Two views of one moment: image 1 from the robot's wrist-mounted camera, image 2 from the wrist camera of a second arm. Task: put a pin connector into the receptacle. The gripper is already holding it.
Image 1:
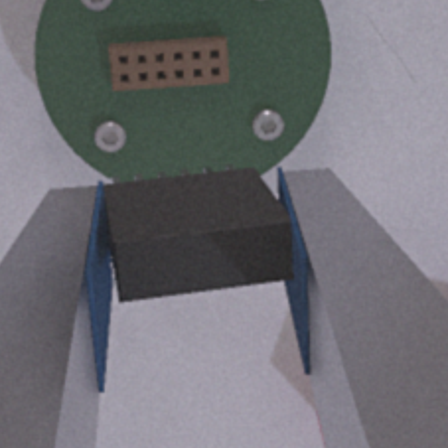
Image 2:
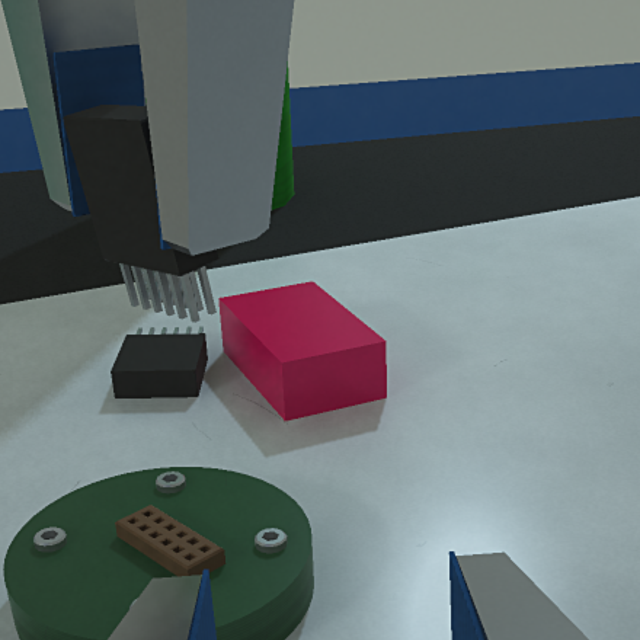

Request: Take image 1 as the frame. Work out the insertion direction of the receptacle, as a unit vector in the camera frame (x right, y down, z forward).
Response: [-0.07, -0.30, 0.95]
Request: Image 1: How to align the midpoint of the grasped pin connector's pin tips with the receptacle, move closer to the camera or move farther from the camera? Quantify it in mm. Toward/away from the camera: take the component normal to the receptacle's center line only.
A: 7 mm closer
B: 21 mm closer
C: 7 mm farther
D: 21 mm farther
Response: A
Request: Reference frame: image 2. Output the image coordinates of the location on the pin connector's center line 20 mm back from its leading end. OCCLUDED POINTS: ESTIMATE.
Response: (142,193)
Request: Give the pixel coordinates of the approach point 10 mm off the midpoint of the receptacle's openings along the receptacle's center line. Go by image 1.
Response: (169,81)
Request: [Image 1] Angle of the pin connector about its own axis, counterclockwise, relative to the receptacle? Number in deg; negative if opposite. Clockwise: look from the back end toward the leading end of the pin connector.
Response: 0.0
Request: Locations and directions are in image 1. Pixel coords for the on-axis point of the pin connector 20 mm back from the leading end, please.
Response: (191,227)
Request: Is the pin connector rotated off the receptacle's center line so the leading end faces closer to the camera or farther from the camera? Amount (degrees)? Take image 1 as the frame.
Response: 5.3° farther
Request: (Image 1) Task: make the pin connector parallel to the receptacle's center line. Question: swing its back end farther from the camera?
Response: yes
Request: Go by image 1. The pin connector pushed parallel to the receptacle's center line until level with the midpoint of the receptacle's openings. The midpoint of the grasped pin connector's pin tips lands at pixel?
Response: (171,99)
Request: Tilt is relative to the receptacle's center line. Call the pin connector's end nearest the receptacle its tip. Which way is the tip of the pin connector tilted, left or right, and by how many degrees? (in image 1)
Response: Left, 6.5 degrees
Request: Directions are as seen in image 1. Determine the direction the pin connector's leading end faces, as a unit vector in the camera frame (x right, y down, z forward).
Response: [-0.18, -0.20, 0.96]
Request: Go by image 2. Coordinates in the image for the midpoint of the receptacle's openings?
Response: (168,534)
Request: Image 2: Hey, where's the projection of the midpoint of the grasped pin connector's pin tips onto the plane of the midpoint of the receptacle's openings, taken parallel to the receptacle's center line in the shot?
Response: (197,519)
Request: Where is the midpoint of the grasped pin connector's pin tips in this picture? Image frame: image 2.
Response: (172,309)
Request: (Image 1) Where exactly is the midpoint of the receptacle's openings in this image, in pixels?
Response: (169,66)
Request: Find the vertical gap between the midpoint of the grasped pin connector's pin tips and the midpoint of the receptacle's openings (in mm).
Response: 43
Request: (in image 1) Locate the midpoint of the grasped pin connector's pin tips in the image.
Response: (173,184)
